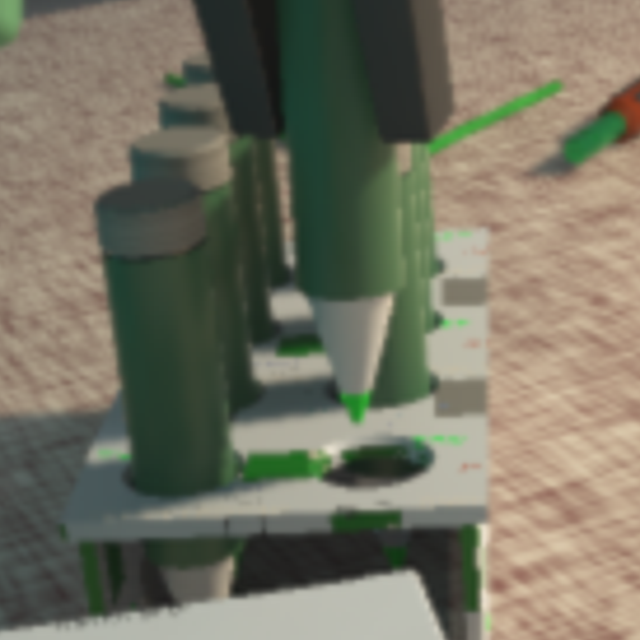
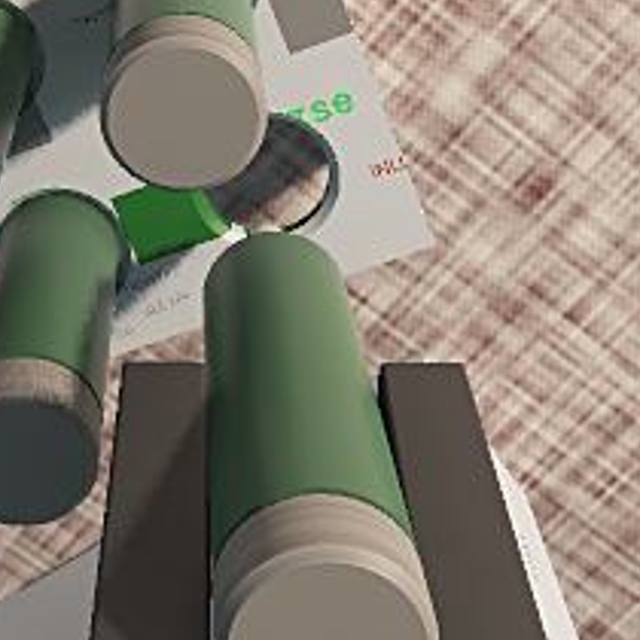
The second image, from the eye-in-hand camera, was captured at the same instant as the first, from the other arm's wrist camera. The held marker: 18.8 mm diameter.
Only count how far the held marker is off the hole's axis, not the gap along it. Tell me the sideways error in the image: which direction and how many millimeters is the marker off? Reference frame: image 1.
Left, 2.1 mm
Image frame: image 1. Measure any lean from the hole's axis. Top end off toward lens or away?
away
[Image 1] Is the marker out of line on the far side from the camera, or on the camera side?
On the camera side, 2.4 mm.
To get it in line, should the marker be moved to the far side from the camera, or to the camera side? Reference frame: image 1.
To the far side from the camera, 2.4 mm.
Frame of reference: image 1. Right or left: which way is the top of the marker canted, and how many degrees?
Right, 2 degrees
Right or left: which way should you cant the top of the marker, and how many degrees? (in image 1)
Left, 2 degrees
